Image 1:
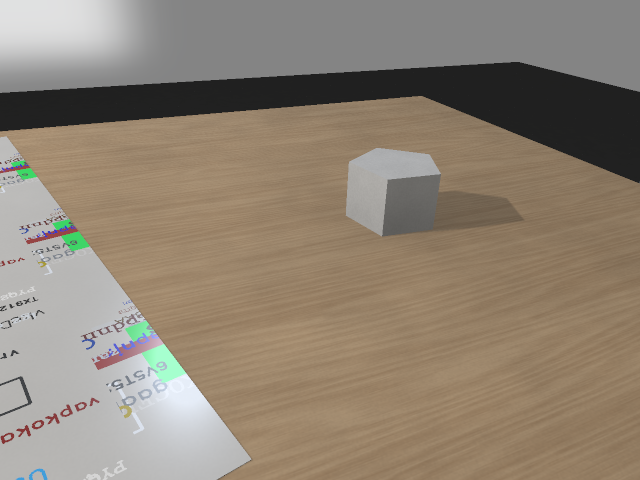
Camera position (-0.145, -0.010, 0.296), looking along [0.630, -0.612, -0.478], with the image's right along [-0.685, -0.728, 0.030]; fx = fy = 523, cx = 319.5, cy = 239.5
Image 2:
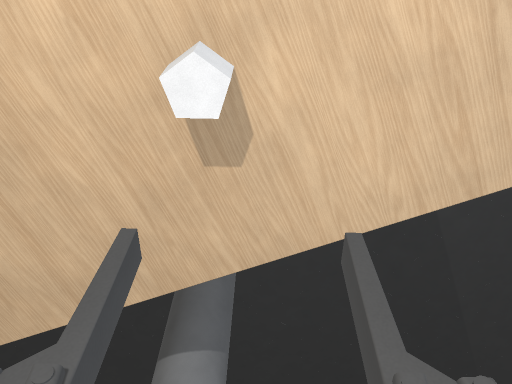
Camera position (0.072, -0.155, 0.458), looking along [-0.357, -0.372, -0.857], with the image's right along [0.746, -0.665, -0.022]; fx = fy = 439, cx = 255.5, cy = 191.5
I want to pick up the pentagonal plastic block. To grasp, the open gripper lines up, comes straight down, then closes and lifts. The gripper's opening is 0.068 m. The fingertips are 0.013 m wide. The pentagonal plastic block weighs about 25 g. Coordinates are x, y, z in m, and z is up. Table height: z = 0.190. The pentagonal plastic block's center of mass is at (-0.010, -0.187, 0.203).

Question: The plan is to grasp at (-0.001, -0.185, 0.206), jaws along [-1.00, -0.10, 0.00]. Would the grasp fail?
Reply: No.
